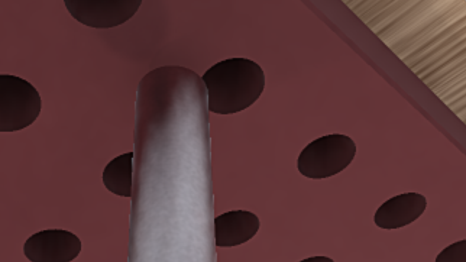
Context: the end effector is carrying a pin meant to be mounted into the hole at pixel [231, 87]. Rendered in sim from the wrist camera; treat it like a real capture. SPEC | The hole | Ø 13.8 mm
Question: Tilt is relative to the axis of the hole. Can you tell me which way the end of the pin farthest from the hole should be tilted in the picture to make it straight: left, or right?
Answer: Right
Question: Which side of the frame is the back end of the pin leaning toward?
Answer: Left
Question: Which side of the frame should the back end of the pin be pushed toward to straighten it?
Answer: Right
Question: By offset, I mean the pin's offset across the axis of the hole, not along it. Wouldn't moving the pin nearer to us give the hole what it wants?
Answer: No
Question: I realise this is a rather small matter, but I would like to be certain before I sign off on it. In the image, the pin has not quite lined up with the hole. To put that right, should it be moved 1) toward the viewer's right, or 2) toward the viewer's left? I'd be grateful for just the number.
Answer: 1
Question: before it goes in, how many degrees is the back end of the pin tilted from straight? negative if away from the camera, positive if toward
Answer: +3°
